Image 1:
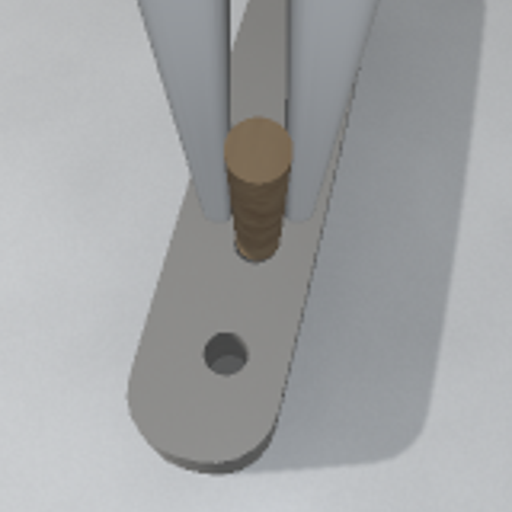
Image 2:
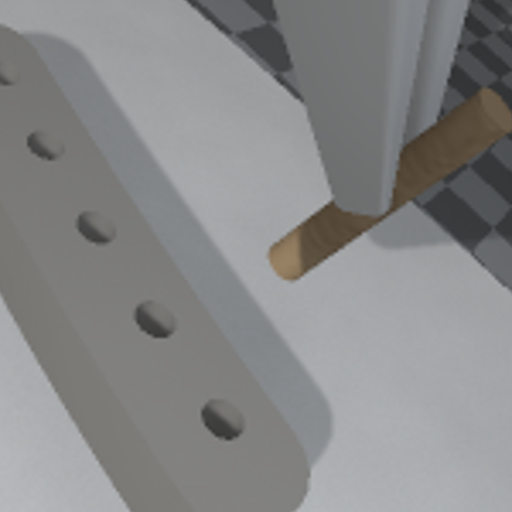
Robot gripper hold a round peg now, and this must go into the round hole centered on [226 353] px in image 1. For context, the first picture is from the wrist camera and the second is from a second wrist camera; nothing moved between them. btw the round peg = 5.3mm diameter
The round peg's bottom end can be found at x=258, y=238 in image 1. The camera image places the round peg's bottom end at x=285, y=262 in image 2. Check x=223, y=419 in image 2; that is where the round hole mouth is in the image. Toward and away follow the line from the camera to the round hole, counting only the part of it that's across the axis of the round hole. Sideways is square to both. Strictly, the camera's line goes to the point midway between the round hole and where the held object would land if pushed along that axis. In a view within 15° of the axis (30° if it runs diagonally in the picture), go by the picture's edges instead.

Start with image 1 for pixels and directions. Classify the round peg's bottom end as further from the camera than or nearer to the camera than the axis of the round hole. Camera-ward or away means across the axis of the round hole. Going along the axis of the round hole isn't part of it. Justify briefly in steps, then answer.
Image 1: leading end at x=258, y=238, round hole at x=226, y=353
Image 2: leading end at x=285, y=262, round hole at x=223, y=419
Let g be the gap along the axis, d the offset away from image 1's camera, and s the offset to the right in image 1
s ≈ 5.1 mm
In image 1 it looks 12.9 mm out along the axis: 0.27 g + 0.96 d - 0.08 s = 12.9
In image 2 it looks 19.7 mm out along the axis: 0.63 g + 0.03 d + 0.77 s = 19.7
Solving: g = 24.7 mm, d = 6.9 mm
Answer: Further
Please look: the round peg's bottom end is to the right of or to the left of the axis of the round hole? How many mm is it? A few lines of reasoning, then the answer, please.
Leading end at x=258, y=238, round hole at x=226, y=353
Gap along the axis ≈ 24.6 mm
Pushed straight in, it lands at x=258, y=306
Its miss has a component of 34.8 px to the right
Scale that way ≈ 6.89 px/mm
Offset = 34.8 / 6.89 = 5.1 mm
Answer: 5.1 mm right
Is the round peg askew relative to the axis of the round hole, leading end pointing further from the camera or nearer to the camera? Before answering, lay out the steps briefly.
If it were straight, the round peg would be seen about 24° from end-on
It's seen about 11° from end-on
Its rear end leans 24 - 11 = 13° nearer to the camera, so its leading end points further from the camera
Answer: Further
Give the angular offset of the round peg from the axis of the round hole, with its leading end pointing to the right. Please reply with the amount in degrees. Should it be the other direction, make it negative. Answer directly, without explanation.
1
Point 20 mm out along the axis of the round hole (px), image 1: x=219, y=308
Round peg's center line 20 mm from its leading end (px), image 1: x=258, y=197
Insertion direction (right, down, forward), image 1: [0.00, 0.38, 0.92]
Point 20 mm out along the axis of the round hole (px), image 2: x=289, y=339
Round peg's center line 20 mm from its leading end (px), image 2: x=396, y=181
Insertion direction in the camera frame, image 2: [-0.53, 0.63, 0.57]
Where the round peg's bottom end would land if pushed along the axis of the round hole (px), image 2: x=206, y=367
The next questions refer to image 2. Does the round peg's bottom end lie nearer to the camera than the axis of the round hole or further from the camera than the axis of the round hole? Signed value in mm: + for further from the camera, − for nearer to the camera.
5.6
